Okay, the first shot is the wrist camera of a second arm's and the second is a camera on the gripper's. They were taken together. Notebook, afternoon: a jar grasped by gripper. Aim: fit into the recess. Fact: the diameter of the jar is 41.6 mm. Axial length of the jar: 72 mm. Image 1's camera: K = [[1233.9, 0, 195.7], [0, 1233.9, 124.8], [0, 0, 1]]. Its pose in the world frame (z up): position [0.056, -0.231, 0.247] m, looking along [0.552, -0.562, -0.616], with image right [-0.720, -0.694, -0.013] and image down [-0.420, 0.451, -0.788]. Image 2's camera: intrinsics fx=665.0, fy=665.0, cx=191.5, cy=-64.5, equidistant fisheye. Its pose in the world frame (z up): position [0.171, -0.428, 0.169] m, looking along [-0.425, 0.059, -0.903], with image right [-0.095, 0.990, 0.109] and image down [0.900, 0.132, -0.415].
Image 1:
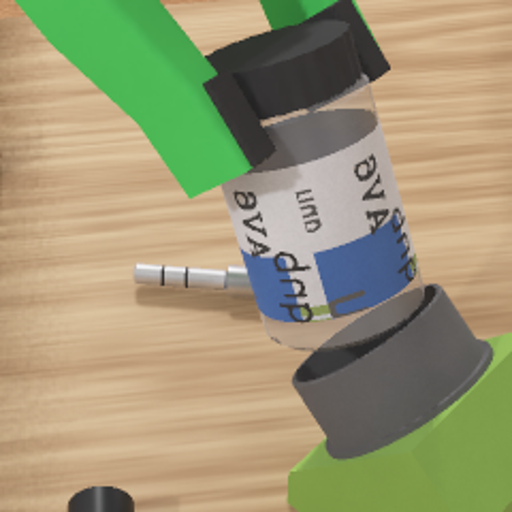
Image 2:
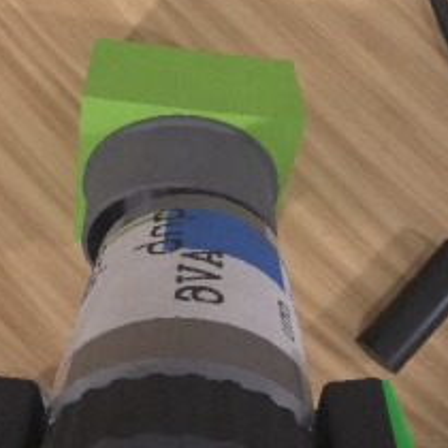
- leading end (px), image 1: [345, 314]
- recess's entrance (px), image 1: [365, 333]
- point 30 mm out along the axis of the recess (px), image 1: [300, 235]
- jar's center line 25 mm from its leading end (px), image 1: [320, 224]
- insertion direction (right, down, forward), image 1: [0.55, 0.83, -0.01]
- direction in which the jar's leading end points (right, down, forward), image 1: [0.28, 0.93, 0.24]
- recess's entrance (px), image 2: [179, 250]
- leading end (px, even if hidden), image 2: [191, 272]
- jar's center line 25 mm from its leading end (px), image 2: [187, 337]
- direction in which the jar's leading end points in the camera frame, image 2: [0.03, -0.04, 1.00]
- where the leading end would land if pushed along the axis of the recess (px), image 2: [191, 248]
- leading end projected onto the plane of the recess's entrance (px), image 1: [361, 337]
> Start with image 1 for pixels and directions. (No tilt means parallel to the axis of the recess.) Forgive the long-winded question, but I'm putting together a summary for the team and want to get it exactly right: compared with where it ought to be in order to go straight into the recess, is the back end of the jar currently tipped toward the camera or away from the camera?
Toward
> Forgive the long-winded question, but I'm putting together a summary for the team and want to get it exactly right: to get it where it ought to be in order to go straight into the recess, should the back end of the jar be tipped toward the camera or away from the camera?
Away
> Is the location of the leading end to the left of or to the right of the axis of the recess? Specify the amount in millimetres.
1 mm left
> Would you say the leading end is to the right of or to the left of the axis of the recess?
left
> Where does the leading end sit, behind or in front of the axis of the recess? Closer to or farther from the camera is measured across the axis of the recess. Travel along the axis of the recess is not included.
in front
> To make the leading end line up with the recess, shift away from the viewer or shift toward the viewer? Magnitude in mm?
2 mm away
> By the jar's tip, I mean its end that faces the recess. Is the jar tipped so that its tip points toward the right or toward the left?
Its tip points toward the left.
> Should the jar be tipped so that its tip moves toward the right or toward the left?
Its tip should move toward the right.
